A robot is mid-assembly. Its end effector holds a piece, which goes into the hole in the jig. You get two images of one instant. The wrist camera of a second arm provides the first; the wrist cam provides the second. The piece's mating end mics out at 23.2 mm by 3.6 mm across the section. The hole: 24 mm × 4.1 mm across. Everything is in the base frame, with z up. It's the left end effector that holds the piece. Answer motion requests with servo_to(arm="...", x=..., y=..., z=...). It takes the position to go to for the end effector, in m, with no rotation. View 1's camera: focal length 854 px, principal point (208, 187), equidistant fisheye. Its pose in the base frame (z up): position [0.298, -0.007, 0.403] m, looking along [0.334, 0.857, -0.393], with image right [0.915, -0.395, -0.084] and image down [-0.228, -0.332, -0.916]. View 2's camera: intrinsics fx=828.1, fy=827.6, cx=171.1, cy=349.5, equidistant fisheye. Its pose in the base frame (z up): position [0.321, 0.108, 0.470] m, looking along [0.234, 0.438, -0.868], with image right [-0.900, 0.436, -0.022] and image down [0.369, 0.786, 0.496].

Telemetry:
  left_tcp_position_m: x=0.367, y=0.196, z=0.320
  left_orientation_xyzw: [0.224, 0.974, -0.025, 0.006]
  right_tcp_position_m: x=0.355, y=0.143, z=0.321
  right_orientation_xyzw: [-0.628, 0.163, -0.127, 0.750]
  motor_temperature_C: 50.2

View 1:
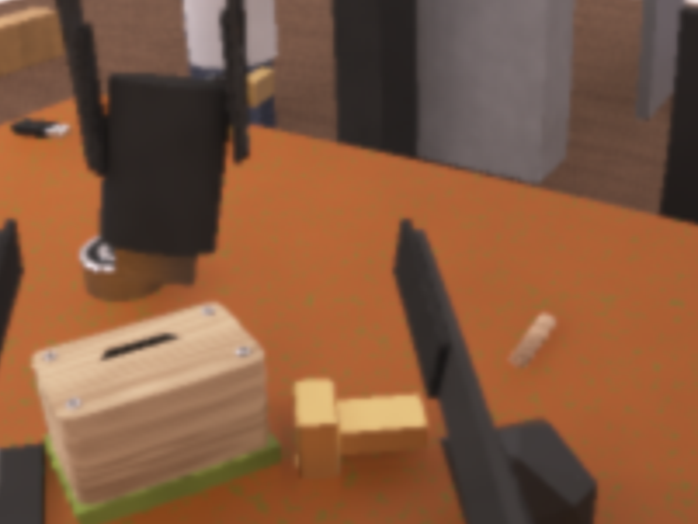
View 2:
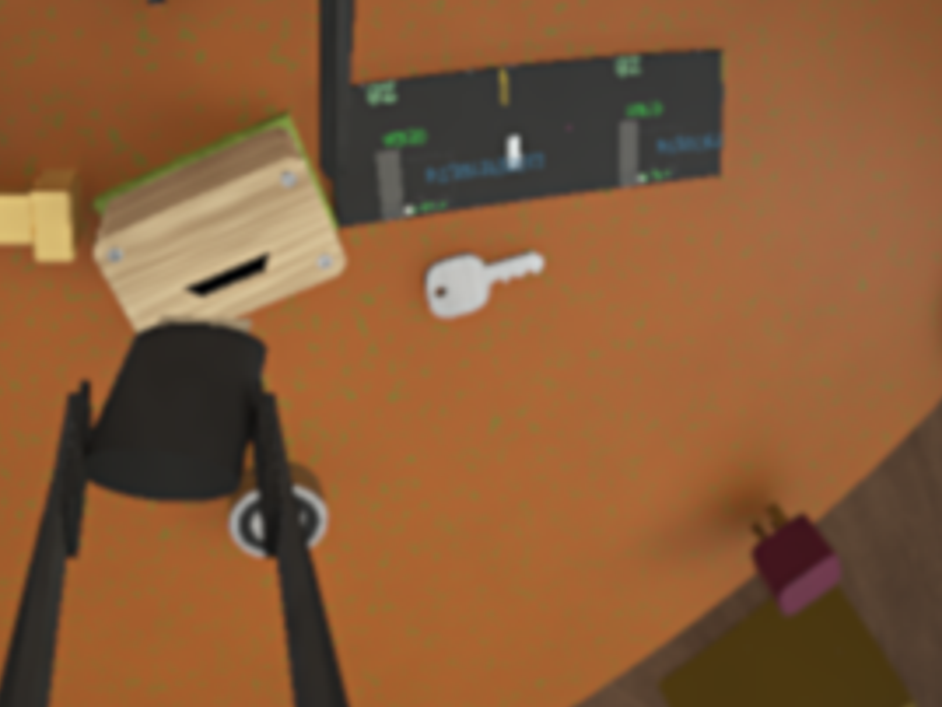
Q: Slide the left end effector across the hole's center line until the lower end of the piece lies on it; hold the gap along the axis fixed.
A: servo_to(arm="left", x=0.360, y=0.196, z=0.320)
